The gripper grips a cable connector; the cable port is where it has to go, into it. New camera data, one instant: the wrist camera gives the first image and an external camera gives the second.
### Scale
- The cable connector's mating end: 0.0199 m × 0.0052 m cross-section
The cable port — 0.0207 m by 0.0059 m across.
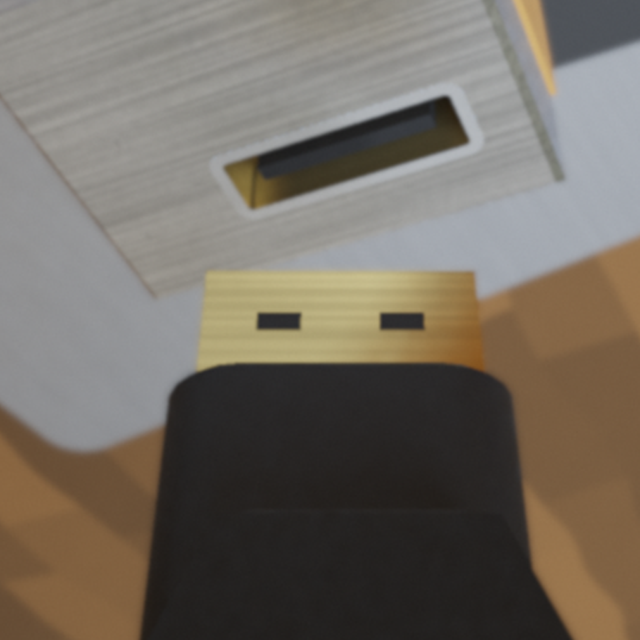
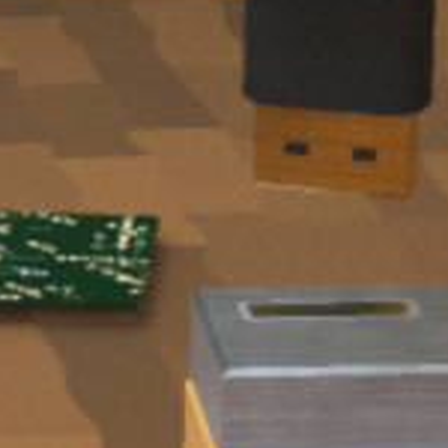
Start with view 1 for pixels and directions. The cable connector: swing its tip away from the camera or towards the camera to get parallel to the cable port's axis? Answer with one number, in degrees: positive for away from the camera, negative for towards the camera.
0.0

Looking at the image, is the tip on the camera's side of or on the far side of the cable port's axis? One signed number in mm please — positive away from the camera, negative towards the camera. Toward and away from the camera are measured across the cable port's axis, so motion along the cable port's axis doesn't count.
-1

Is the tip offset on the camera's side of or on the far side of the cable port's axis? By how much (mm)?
Camera's side, 1 mm

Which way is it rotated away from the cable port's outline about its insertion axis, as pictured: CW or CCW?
CW

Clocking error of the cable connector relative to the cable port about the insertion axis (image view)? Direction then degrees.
CW 22.6 deg

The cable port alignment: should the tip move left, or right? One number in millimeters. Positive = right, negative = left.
0

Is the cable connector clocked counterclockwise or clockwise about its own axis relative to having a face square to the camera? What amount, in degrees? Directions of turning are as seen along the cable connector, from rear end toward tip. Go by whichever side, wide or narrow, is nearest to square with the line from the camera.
0.0°

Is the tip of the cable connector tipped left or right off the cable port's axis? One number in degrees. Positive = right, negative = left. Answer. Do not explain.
0.0
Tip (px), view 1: (340,291)
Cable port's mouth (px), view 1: (345,154)
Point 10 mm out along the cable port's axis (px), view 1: (345,237)
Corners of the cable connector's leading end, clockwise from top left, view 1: (206,267), (474,267), (469,314), (211,314)
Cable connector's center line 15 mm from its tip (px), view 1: (340,456)
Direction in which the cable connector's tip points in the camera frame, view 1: [0.00, -0.70, 0.71]
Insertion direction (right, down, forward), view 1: [0.00, -0.70, 0.71]
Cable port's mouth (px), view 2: (329,309)
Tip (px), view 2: (334,186)
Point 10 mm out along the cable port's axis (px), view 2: (331,234)
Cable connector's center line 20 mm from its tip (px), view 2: (339,31)
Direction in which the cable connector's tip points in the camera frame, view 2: [-0.01, 0.94, 0.33]
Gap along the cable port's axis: 16 mm
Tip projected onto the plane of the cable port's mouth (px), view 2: (331,311)
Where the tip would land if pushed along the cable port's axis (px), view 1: (340,147)

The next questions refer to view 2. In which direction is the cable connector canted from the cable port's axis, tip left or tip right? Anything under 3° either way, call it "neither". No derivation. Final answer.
neither

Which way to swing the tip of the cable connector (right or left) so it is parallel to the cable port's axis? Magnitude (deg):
0.0°
